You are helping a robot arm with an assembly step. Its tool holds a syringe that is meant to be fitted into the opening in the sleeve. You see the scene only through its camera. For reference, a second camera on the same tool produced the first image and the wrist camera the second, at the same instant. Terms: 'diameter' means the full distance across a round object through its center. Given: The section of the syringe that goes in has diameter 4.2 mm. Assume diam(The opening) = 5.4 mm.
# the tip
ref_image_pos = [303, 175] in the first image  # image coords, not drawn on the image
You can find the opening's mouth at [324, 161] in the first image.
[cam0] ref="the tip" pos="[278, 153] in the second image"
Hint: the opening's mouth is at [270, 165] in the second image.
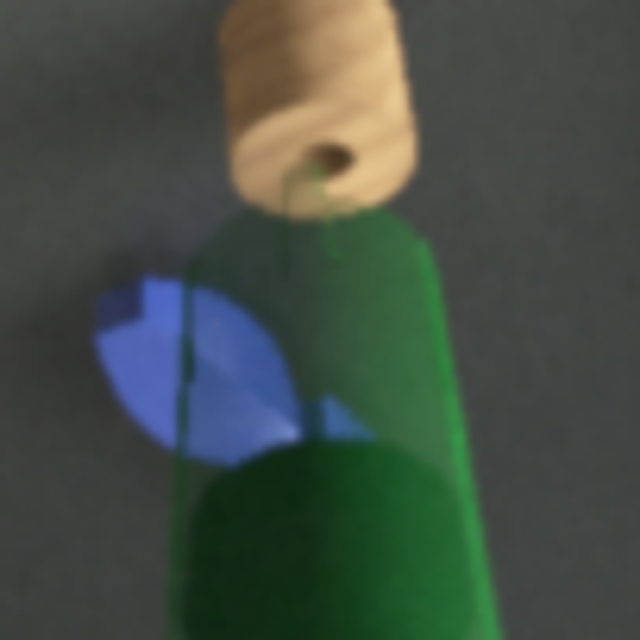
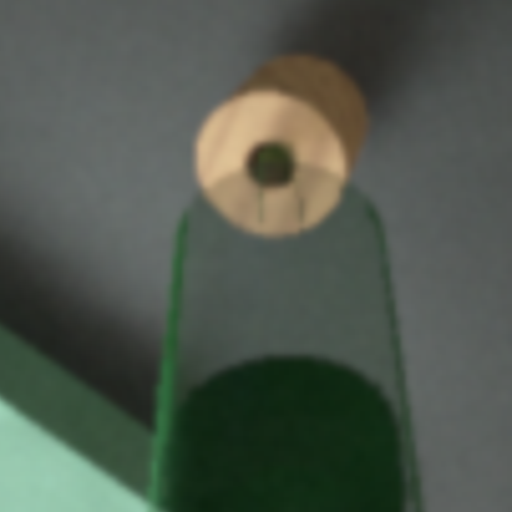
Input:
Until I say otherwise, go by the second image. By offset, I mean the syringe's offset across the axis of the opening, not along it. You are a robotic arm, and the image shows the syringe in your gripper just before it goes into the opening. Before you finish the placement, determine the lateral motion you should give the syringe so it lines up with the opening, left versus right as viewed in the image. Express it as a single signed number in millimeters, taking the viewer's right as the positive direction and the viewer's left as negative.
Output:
-1 mm
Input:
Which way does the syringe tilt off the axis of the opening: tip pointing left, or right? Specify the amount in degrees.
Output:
left, 13 deg
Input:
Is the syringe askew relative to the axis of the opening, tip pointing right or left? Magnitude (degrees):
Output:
left, 13 deg
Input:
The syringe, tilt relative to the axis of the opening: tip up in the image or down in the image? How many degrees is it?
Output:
up, 13 deg
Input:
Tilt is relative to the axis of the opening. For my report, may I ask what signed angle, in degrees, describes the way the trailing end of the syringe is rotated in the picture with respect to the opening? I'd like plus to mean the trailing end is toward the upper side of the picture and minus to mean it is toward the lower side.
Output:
-13°
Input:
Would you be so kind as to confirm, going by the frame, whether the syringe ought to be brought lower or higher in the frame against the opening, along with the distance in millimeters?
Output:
Lower, 2 mm
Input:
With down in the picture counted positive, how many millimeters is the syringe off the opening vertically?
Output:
-2 mm
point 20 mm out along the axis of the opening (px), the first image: [352, 370]
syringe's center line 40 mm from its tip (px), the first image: [325, 542]
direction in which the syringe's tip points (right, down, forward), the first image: [-0.10, -0.50, 0.86]
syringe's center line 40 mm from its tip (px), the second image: [285, 444]
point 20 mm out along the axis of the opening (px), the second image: [217, 243]
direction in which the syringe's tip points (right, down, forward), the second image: [-0.10, -0.50, 0.86]
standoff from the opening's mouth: 1 mm
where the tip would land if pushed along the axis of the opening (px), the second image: [280, 150]
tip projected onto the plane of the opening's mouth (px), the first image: [302, 169]
